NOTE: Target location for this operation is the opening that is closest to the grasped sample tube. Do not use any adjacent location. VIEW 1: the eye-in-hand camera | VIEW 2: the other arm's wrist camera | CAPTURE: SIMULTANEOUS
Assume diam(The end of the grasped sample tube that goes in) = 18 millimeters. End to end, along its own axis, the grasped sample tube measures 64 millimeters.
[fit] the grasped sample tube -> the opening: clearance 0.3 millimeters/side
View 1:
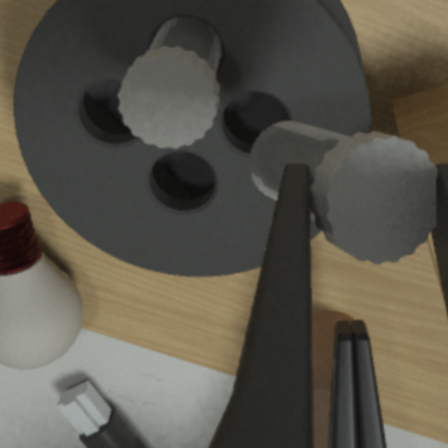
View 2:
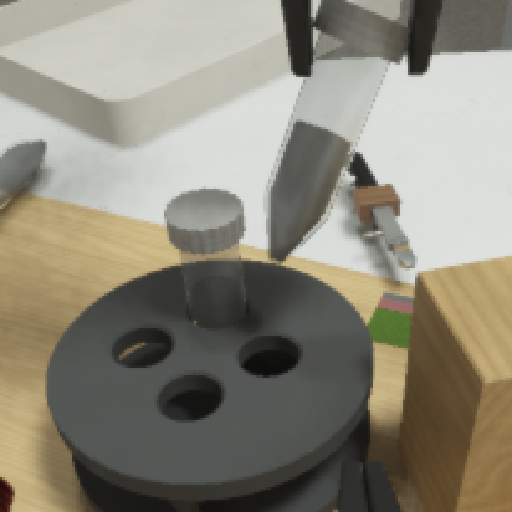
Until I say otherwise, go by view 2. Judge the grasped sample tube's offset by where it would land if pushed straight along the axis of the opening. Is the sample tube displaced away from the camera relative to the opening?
Yes
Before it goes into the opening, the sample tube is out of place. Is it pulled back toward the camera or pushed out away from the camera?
Pushed out
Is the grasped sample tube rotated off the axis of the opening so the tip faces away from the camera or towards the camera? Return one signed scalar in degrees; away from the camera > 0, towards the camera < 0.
-14
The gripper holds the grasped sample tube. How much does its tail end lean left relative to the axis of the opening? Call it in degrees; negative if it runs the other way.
-24
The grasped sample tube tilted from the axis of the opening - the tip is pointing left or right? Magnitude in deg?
24 degrees left
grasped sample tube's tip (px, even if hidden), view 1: (263, 151)
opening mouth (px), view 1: (255, 124)
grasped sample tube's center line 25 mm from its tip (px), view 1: (302, 167)
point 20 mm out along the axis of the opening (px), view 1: (251, 157)
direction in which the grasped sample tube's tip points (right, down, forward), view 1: [-0.36, -0.09, 0.93]
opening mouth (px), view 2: (268, 353)
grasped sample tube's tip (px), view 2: (275, 261)
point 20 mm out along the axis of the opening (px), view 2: (263, 299)
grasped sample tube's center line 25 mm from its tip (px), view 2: (308, 173)
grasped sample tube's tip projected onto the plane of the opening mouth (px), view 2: (281, 340)
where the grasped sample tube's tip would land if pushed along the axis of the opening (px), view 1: (267, 105)
